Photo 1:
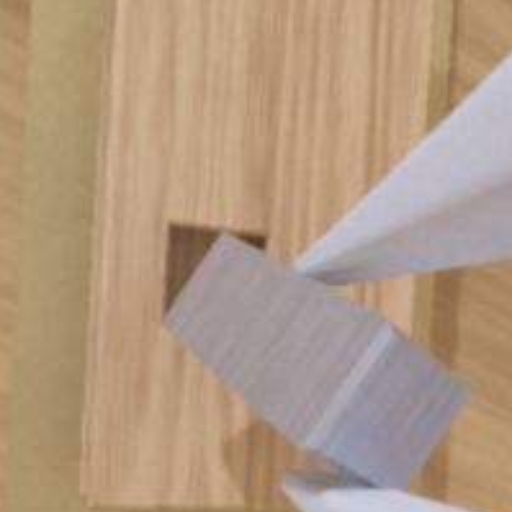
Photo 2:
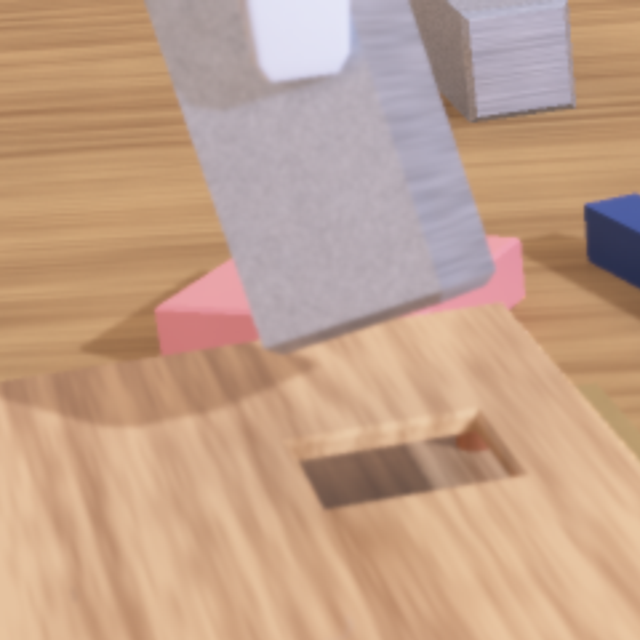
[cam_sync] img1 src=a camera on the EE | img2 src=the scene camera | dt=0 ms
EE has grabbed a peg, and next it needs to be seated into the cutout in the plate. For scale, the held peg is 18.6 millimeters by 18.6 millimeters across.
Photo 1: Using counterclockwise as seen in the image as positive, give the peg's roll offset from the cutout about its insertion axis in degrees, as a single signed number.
-27

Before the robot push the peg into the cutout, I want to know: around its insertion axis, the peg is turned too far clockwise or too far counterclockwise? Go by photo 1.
Too far clockwise

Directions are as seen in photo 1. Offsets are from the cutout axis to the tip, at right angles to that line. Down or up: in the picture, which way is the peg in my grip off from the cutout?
down

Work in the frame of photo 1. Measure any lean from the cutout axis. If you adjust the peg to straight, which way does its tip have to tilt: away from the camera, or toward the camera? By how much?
Away from the camera, 3 degrees

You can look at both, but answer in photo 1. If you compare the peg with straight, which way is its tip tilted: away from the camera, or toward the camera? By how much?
Toward the camera, 3 degrees

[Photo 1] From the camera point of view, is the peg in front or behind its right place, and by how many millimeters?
In front, 2.5 mm

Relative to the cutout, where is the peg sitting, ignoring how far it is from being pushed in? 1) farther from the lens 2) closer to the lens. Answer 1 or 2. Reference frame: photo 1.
2

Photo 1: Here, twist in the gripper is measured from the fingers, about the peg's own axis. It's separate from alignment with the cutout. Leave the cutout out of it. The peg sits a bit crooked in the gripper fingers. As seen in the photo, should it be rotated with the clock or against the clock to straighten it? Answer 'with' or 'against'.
against

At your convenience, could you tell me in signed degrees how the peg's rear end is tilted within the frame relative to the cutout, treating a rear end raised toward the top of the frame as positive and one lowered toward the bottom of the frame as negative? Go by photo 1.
-21°
